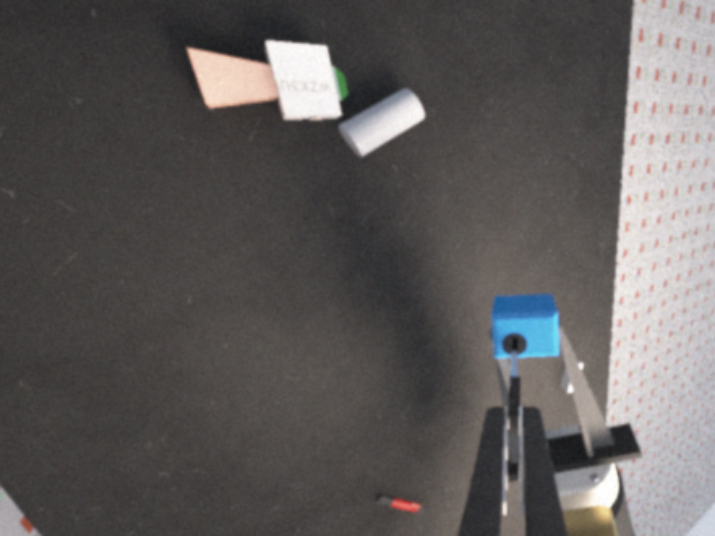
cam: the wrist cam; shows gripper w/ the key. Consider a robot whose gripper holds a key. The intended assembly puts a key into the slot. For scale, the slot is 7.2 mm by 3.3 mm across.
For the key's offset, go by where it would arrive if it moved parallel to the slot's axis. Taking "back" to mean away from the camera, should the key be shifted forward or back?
forward

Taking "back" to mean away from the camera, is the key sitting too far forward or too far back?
too far back

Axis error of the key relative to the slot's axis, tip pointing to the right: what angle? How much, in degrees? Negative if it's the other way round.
0

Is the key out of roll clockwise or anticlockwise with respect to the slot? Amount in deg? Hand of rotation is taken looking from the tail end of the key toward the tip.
Unclear from this view: probably between 23° clockwise and 8° anticlockwise. I'd look again from closer, or from another side.

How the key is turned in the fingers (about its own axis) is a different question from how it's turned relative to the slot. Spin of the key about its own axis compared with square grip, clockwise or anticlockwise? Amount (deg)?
Unclear from this view: probably between 12° clockwise and 19° anticlockwise. I'd look again from closer, or from another side.

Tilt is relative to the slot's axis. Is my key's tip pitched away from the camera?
No.
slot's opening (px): x=514, y=344
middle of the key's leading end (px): x=513, y=352
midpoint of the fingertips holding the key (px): x=513, y=410
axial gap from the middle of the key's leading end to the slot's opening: 1.1 mm
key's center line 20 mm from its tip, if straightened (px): x=513, y=373
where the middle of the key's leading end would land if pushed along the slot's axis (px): x=513, y=351
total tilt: 2°
